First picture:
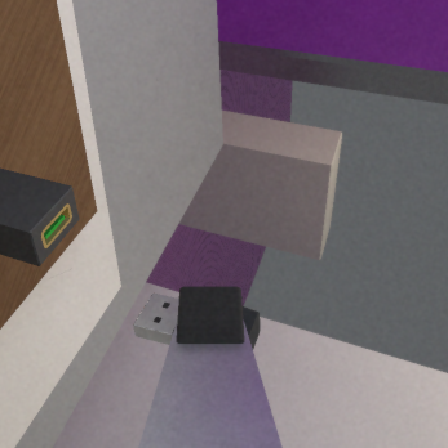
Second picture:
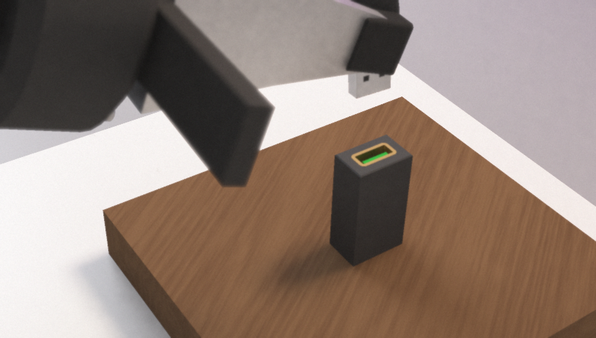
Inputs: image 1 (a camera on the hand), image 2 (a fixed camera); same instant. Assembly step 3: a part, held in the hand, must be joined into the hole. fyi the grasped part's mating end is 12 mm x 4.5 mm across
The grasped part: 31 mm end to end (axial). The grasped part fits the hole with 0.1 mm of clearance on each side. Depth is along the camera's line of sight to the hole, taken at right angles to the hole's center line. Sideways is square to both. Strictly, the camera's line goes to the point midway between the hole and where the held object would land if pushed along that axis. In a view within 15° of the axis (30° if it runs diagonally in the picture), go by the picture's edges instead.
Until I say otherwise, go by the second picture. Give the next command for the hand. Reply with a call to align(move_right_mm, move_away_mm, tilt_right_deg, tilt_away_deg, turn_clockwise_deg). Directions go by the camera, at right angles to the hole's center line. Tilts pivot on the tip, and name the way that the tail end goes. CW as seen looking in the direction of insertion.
align(3.0, 16.0, 4, -5, -4)
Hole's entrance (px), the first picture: (57, 225)
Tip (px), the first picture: (144, 313)
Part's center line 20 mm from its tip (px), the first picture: (212, 330)
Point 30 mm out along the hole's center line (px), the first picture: (146, 250)
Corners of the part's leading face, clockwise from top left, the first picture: (153, 292), (155, 303), (135, 336), (132, 324)
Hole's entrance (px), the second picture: (373, 154)
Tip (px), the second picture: (369, 90)
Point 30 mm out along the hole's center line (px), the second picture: (381, 75)
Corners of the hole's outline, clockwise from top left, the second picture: (354, 156), (384, 144), (393, 152), (363, 164)
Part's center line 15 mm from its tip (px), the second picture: (370, 43)
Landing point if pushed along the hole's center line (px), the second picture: (361, 184)
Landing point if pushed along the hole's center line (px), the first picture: (38, 279)
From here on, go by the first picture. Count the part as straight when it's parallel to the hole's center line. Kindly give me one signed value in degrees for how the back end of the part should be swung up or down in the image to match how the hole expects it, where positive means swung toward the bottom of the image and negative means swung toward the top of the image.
+4°
